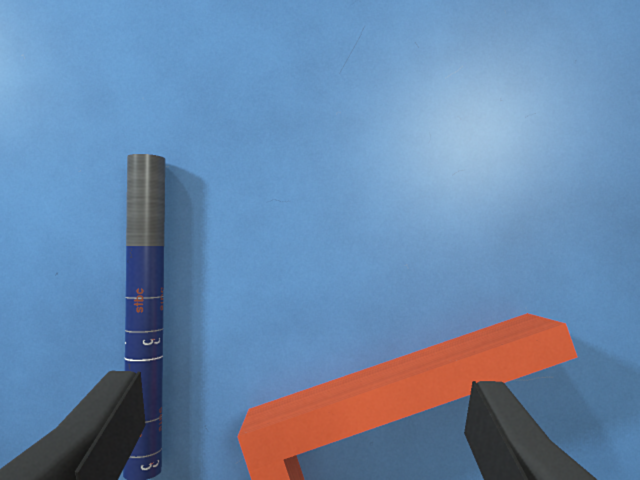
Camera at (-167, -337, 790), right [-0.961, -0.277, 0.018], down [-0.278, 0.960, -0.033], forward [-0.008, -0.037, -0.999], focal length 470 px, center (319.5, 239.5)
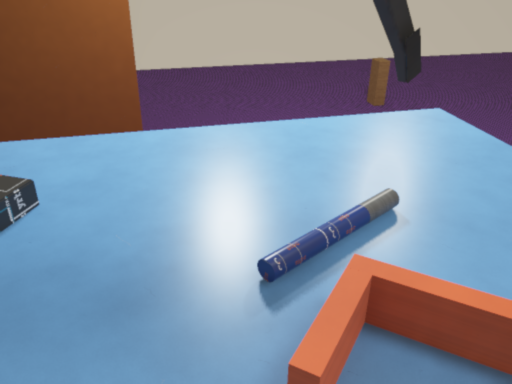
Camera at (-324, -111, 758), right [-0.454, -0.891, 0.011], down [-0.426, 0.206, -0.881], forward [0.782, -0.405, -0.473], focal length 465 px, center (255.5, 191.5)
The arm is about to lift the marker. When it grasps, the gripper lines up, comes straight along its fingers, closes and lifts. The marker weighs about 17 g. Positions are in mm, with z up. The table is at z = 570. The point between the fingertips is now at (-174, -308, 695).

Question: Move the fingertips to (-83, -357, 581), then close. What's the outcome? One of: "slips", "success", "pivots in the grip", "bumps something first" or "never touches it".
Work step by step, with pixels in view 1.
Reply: Open fingertips: (69, 155) and (215, 160)
Their height above the table: 11 mm
Way in: clear.
The fingers overlap it by 8 mm from their tips.
Width at the pads: 15 mm
Once gripped, the pads press on it about 5° from head-on.
Weight: about 17 g
Center of mass: (144, 312)
The pads can hold that.
Answer: success

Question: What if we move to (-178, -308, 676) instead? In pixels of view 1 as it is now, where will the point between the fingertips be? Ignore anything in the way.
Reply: (323, 381)

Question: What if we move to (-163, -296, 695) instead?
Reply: (234, 446)
